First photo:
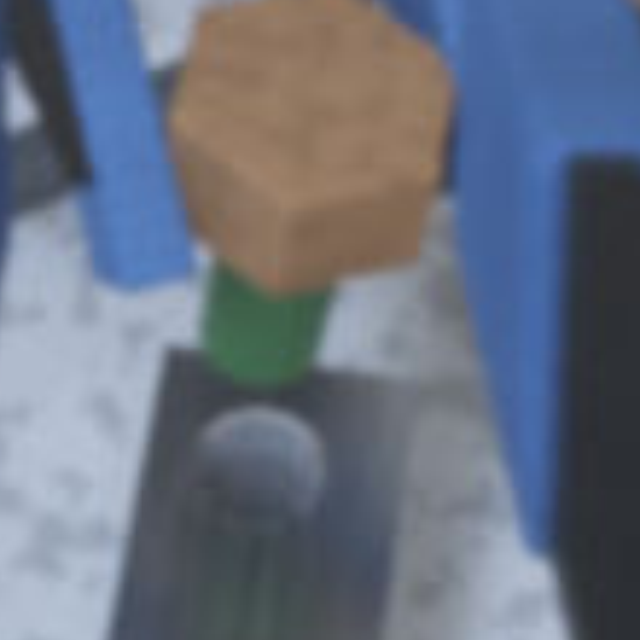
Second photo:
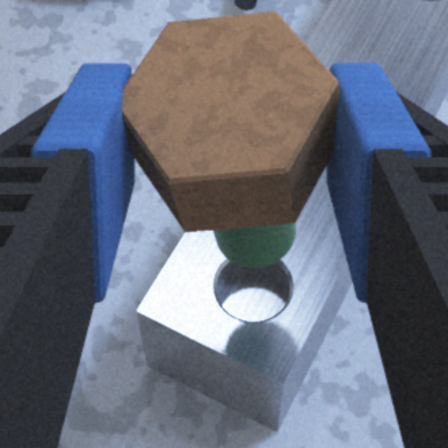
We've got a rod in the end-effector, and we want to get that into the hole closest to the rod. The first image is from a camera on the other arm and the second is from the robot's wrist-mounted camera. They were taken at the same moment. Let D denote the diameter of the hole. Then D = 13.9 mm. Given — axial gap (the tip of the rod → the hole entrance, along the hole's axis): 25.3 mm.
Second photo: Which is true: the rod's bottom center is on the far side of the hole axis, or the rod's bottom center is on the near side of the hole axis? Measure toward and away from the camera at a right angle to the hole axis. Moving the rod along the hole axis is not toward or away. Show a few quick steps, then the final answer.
The second photo: bottom at (255, 230), hole at (253, 285)
The first photo: bottom at (259, 334), hole at (258, 467)
Let g be the gap along the axis, d the offset away from the second photo's camera, and s the offset to the right in the second photo
s ≈ 0.0 mm
In the second photo it looks 9.0 mm out along the axis: 0.44 g + 0.9 d = 9.0
In the first photo it looks 14.2 mm out along the axis: 0.49 g - 0.83 d - 0.29 s = 14.2
Solving: g = 25.1 mm, d = -2.3 mm
So: Near side
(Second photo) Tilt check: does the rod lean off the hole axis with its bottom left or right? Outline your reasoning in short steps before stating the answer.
Bottom at (255, 230)
30 mm back along its center line: (233, 134)
If it were straight, that would be at (259, 127)
The difference has a component of 25.6 px left
At about 7.07 px/mm, that's 25.6 / 7.07 = 3.6 mm
Its back end leans asin(3.6 / 30) = 7° that way, so its bottom points right
So: Right
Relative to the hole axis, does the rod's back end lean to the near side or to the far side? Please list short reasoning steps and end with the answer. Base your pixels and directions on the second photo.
Bottom at (255, 230)
30 mm back along its center line: (233, 134)
If it were straight, that would be at (259, 127)
The difference has a component of 6.9 px to the near side
At about 5.8 px/mm, that's 6.9 / 5.8 = 1.2 mm
Its back end leans asin(1.2 / 30) = 2° that way, so its bottom points to the far side
So: Near side
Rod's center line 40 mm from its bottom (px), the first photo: (316, 92)
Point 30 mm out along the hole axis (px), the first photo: (267, 329)
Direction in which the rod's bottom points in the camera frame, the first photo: [-0.13, 0.65, 0.75]
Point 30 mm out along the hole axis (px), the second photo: (256, 204)
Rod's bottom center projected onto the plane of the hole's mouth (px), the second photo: (252, 296)
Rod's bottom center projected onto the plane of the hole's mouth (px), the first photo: (253, 449)
